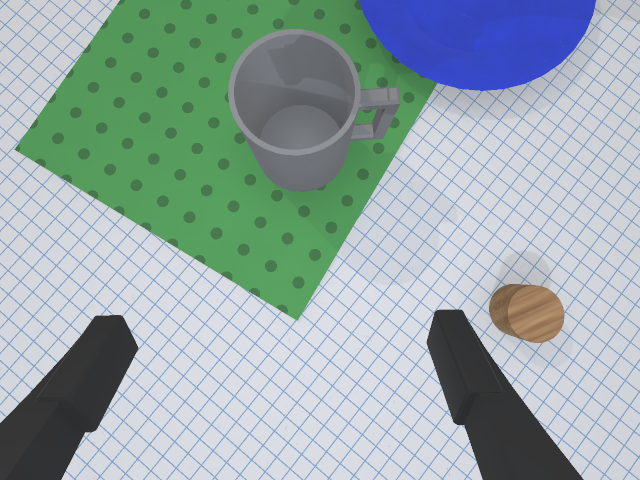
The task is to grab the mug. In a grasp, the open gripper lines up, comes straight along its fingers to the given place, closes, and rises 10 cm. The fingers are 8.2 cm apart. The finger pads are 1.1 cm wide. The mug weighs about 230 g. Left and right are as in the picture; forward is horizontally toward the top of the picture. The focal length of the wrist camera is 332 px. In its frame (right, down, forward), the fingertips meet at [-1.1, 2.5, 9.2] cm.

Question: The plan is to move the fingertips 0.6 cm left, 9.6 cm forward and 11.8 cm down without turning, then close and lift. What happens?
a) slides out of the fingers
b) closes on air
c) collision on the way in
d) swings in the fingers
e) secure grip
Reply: a
